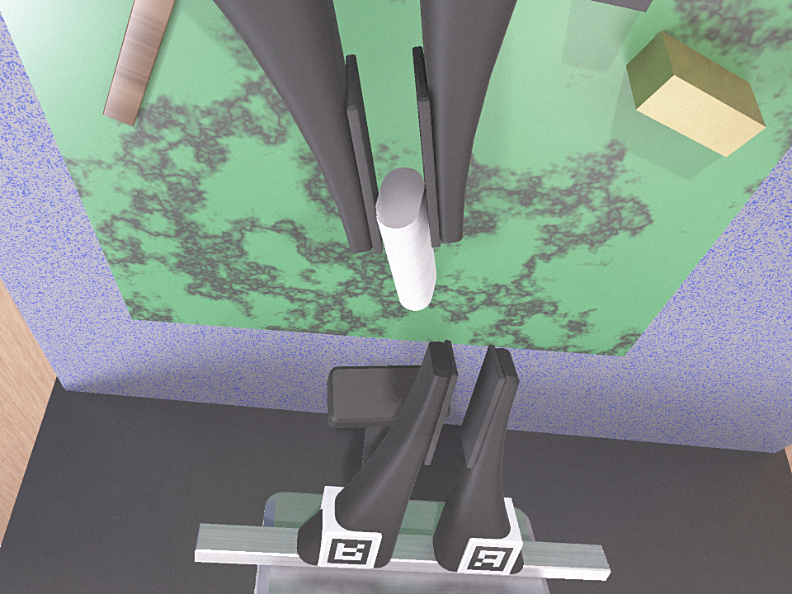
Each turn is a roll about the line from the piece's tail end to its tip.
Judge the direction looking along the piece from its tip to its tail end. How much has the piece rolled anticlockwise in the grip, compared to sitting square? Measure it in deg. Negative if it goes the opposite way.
18
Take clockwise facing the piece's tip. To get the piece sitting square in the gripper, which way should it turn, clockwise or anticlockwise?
Clockwise
